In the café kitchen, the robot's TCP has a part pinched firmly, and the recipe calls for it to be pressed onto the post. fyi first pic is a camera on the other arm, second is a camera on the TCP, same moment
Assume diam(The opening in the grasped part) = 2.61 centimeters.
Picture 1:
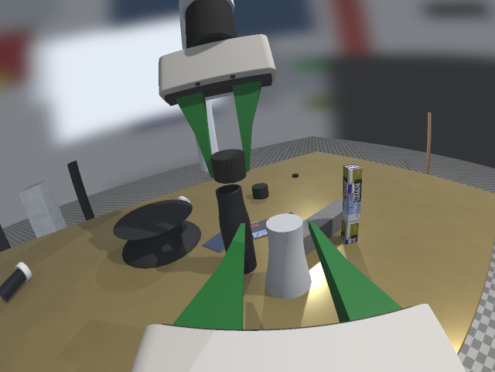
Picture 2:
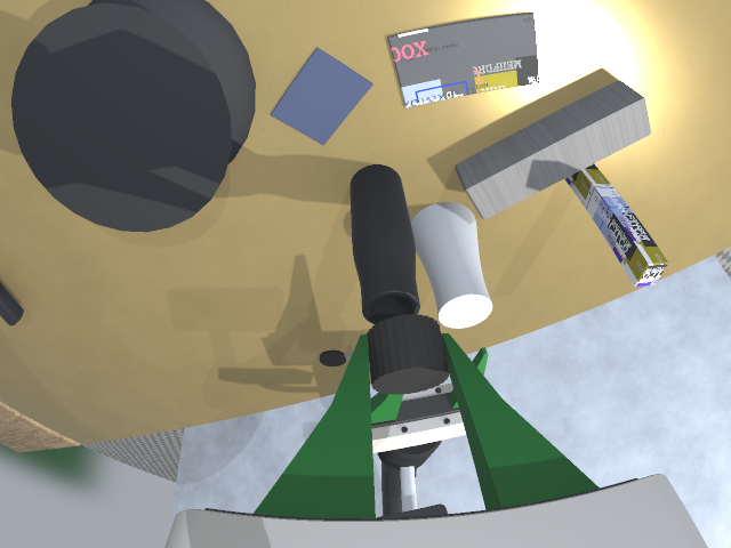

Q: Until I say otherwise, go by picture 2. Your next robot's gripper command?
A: Tilt the part's back end 7.4 degrees towards the camera, pivoting on its leading end. Move the part 4 mm left and 1 mm towards the camera. Then slide it straight on.
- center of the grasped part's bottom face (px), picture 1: [230, 176]
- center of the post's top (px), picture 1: [228, 188]
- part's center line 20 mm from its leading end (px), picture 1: [227, 155]
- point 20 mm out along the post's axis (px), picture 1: [224, 168]
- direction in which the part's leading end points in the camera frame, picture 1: [0.09, 0.88, 0.47]
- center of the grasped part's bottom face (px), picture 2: [403, 332]
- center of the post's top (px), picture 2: [391, 310]
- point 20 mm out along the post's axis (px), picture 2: [395, 350]
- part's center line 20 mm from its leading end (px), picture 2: [410, 378]
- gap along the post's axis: 11 mm
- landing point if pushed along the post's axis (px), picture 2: [400, 310]
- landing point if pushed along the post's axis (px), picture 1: [232, 188]
